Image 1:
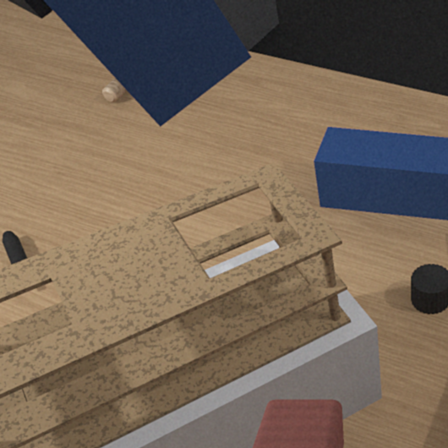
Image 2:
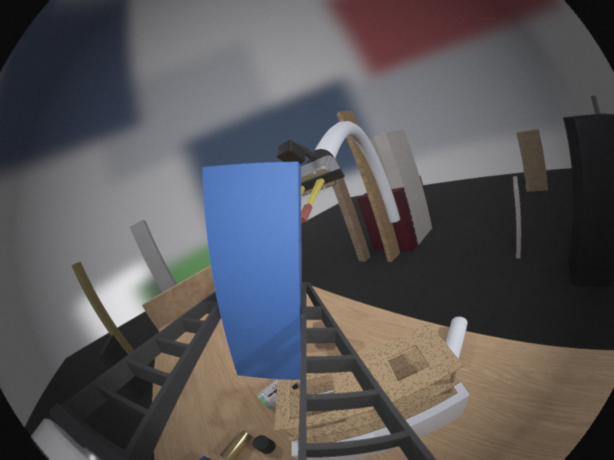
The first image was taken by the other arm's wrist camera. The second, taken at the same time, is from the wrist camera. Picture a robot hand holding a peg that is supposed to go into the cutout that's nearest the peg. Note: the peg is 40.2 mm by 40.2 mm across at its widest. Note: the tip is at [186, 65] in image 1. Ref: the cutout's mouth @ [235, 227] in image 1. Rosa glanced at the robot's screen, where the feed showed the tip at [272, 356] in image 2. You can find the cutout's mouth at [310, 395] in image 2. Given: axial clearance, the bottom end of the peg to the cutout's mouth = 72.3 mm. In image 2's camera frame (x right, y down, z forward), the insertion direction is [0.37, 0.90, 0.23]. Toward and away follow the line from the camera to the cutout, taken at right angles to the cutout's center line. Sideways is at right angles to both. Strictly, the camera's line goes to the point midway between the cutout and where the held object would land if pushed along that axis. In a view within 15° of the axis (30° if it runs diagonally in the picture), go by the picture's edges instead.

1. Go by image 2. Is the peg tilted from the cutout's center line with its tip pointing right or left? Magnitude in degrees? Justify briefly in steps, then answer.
Tip at [272, 356]
50 mm back along its center line: [265, 296]
If it were straight, that would be at [235, 300]
The difference has a component of 27.4 px right
At about 1.7 px/mm, that's 27.4 / 1.7 = 16.1 mm
Its back end leans asin(16.1 / 50) = 19° that way, so its tip points left
Answer: left, 19 degrees
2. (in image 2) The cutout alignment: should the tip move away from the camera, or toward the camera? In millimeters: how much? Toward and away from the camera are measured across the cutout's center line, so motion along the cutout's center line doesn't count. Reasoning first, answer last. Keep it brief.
Image 2: tip at [272, 356], cutout at [310, 395]
Image 1: tip at [186, 65], cutout at [235, 227]
Let g be the gap along the axis, d the offset away from image 2's camera, and s the offset to the right in image 2
s ≈ -4.8 mm
In image 2 it looks 37.3 mm out along the axis: 0.6 g + 0.8 d + 0.01 s = 37.3
In image 1 it looks 60.6 mm out along the axis: 0.76 g - 0.48 d - 0.45 s = 60.6
Solving: g = 72.2 mm, d = -7.5 mm
Answer: away, 7.5 mm
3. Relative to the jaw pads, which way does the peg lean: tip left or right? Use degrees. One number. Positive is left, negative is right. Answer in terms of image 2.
0
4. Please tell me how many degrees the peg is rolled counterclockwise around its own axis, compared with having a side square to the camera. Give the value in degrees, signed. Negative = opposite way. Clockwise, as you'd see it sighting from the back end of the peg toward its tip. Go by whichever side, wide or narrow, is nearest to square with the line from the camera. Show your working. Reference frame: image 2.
Across its tip, its midline runs from [244, 354] to [302, 357]
Square to the camera, that would run from [243, 358] to [301, 353]
So it's rolled about 13° clockwise
Answer: -13
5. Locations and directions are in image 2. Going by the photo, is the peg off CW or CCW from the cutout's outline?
It's off 2° CW.
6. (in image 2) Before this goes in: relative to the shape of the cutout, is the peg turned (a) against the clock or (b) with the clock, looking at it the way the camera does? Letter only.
b
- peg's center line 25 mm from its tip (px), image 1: [141, 9]
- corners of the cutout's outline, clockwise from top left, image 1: [171, 219], [258, 184], [301, 236], [209, 276]
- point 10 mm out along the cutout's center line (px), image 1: [230, 210]
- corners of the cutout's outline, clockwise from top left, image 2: [289, 383], [330, 372], [336, 409], [288, 418]
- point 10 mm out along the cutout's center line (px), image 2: [306, 390]
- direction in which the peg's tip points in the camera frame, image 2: [0.00, 0.97, 0.24]
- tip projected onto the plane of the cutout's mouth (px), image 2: [310, 403]
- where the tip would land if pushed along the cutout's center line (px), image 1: [227, 215]
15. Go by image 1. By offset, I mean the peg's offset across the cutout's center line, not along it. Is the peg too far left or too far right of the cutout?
left
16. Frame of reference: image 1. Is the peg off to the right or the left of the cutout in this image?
The left
